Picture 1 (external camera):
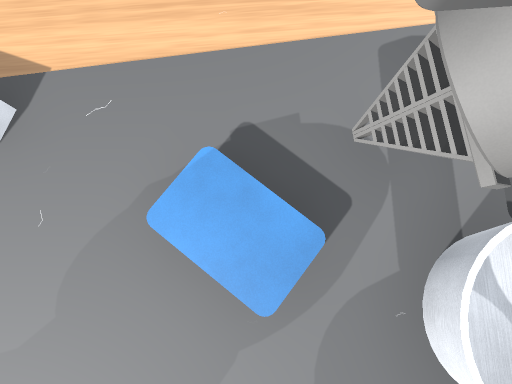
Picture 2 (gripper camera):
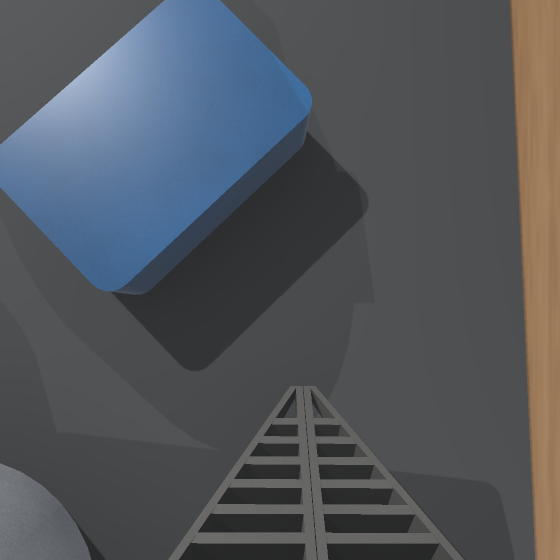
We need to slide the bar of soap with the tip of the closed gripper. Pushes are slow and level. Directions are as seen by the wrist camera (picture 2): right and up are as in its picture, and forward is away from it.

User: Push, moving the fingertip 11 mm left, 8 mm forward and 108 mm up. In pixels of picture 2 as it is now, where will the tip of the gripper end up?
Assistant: (268, 45)

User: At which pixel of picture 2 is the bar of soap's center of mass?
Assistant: (163, 149)

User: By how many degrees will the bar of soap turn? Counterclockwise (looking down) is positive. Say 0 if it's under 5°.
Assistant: 29

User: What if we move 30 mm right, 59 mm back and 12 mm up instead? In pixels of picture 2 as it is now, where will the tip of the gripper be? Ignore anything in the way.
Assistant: (510, 416)
